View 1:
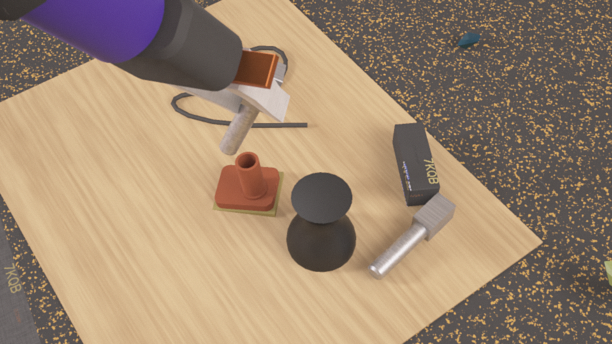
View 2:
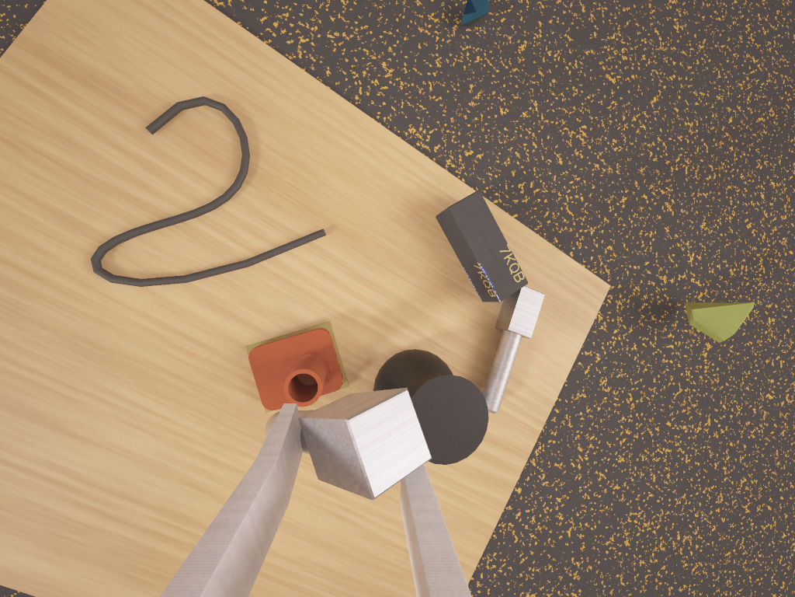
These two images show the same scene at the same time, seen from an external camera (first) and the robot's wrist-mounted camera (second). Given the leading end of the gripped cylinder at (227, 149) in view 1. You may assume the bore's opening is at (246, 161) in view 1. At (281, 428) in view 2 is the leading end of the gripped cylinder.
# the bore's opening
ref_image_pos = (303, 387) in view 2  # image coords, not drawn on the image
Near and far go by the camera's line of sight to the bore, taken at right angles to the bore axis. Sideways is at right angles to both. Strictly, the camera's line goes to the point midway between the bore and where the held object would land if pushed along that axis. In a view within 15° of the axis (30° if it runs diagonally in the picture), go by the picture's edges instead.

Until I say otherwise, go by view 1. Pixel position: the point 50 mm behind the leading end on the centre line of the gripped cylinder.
(250, 108)
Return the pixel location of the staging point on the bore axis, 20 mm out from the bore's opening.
(242, 146)
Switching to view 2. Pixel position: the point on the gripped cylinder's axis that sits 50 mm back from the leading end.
(323, 432)
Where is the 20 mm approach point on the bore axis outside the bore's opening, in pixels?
(298, 398)
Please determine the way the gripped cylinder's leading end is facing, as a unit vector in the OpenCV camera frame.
[-0.55, 0.26, 0.79]
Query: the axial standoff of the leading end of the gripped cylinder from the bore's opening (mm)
26.0 mm
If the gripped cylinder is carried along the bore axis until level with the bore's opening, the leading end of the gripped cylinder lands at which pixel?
(289, 410)
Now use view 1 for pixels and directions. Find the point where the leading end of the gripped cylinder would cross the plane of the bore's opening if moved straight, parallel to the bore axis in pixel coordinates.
(233, 169)
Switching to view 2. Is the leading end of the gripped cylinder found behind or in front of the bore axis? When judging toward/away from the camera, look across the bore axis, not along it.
behind
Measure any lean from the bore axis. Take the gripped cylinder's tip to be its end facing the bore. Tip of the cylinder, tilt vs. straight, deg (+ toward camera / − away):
-26°
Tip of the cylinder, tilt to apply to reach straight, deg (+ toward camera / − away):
26°
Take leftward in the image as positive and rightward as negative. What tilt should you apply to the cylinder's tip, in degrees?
-16°
